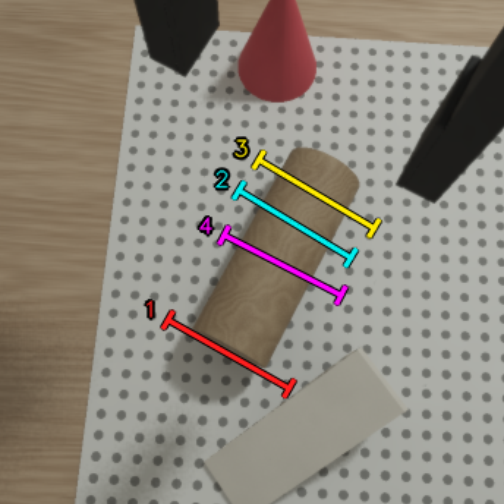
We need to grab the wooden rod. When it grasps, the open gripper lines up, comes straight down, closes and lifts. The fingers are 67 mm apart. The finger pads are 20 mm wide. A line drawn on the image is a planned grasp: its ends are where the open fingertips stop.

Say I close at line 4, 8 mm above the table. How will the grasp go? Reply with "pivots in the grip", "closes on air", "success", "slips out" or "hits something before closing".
success
